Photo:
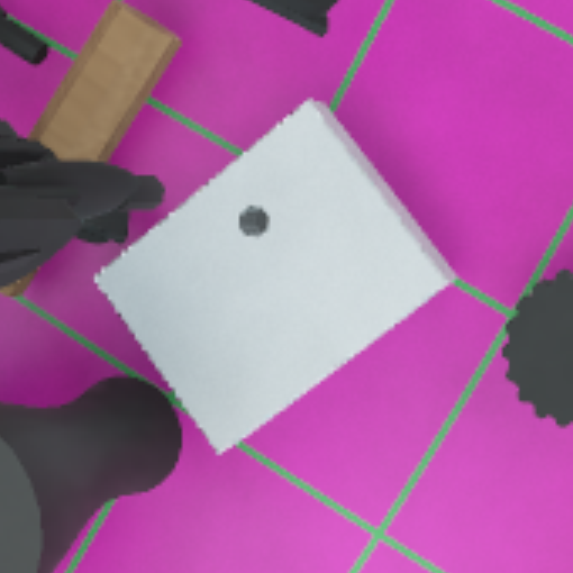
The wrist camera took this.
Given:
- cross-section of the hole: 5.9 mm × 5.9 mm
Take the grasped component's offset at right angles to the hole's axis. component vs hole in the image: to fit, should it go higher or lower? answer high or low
low
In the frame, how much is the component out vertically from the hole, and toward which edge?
6 mm, toward the top edge
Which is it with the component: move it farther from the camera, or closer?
Move it closer to the camera, 4 mm.
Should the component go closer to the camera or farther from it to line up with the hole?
Closer
